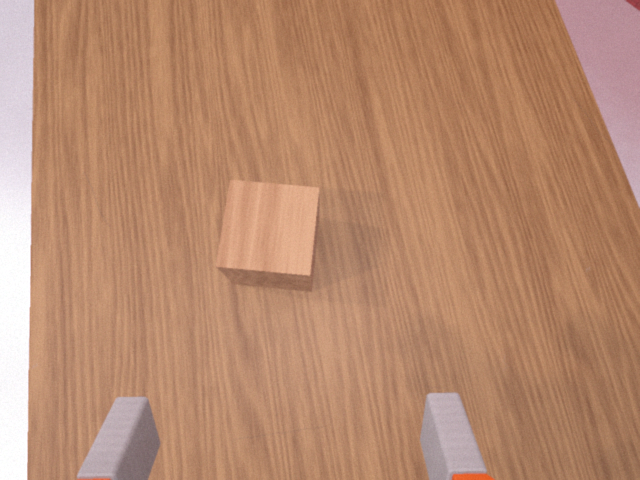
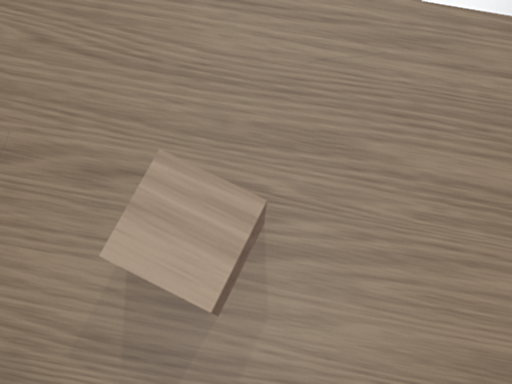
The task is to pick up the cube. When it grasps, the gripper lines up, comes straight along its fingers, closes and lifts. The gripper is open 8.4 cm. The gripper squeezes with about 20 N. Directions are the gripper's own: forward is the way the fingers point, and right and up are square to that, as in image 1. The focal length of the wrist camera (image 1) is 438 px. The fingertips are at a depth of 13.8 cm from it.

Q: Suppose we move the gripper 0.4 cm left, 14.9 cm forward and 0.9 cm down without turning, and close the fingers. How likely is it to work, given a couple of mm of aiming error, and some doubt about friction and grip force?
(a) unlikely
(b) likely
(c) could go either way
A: c

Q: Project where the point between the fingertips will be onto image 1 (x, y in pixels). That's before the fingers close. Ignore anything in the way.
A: (296, 229)

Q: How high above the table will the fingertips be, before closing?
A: 1.8 cm
